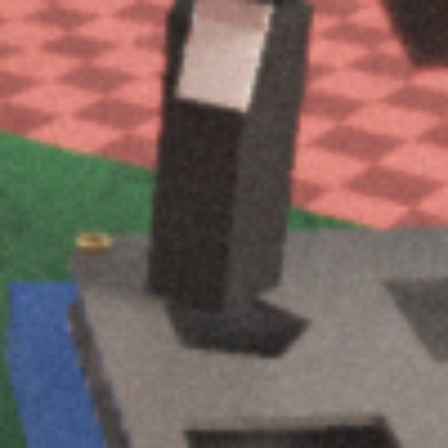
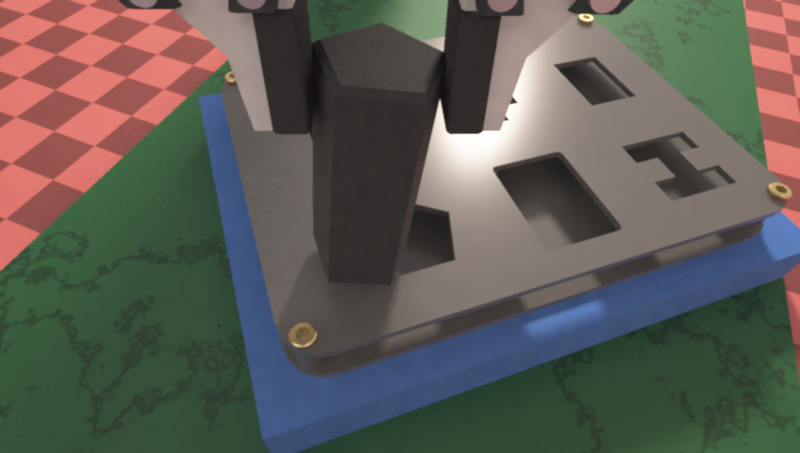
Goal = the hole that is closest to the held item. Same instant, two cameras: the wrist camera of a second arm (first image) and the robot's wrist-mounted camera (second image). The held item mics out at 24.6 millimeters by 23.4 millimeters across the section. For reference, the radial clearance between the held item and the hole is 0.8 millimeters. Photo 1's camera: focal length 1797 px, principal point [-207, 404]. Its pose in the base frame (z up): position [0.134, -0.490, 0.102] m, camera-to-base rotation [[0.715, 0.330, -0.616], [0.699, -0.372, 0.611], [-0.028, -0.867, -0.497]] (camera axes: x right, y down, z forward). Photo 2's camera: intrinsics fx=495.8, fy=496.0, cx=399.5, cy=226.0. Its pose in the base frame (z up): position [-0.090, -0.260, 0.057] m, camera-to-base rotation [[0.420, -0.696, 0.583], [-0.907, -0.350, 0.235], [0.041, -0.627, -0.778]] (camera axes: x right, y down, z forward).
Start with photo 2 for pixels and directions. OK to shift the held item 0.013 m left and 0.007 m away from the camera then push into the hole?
Not yet. That move goes the wrong way. Swing the held item's top 5 degrees left, pivoting on its bottom. Turn it 18 degrees counterclockwise, as seen from its top. Move the held item 0.013 m right and 0.007 m away from the camera. Then guide it straight in.
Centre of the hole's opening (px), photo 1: [235, 324]
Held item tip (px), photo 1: [208, 283]
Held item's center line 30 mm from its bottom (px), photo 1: [222, 137]
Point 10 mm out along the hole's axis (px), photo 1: [240, 274]
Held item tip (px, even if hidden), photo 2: [360, 252]
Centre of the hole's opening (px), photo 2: [410, 235]
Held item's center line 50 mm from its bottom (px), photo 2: [379, 89]
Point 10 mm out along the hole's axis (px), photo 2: [412, 211]
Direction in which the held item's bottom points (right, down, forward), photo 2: [-0.13, 0.63, 0.76]
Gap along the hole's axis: 0.001 m
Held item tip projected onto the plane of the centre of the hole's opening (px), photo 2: [360, 254]
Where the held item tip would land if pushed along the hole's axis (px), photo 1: [207, 288]
